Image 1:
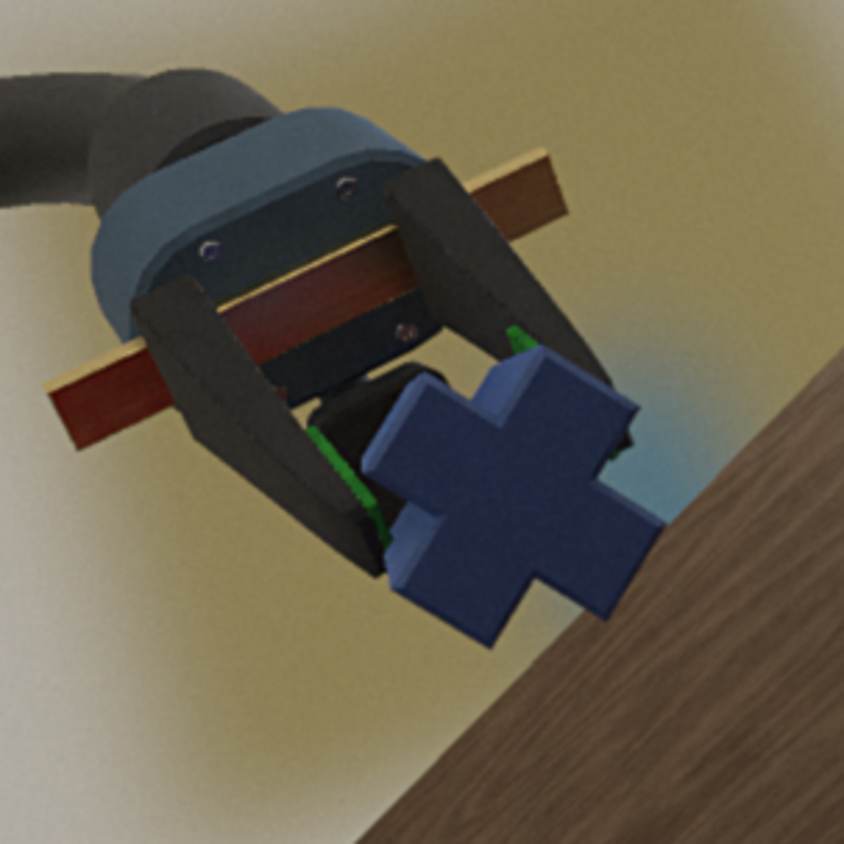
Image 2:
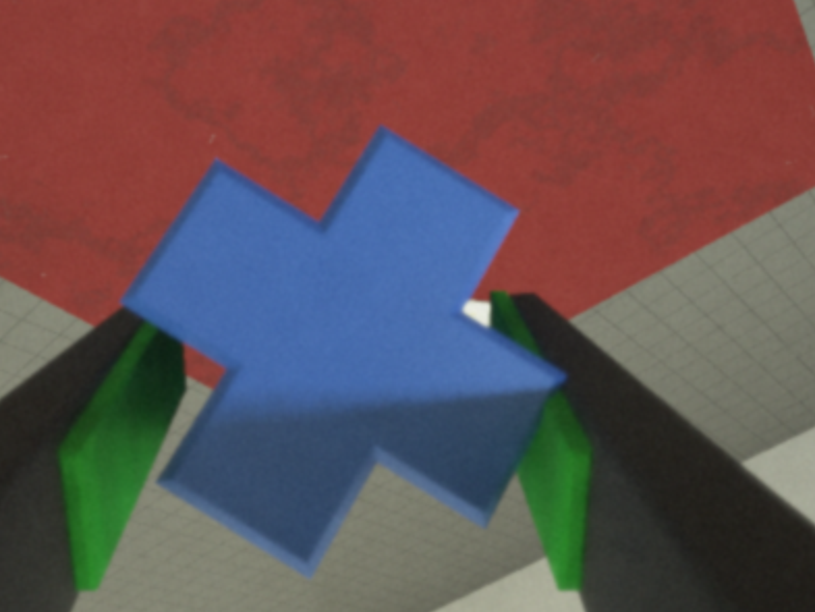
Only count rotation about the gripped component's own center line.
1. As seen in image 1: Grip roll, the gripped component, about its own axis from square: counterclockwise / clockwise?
counterclockwise

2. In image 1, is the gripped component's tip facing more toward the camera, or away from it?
toward
